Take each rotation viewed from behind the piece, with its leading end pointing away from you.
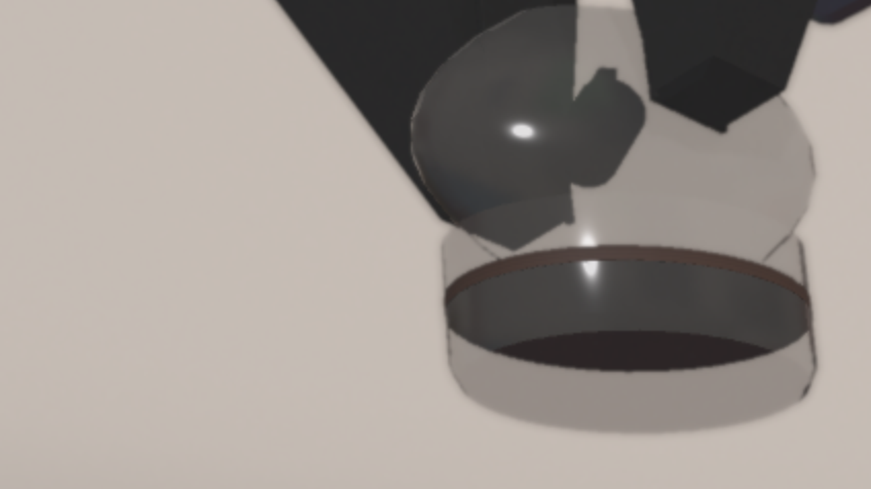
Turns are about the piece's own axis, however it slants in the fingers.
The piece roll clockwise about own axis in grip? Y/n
yes
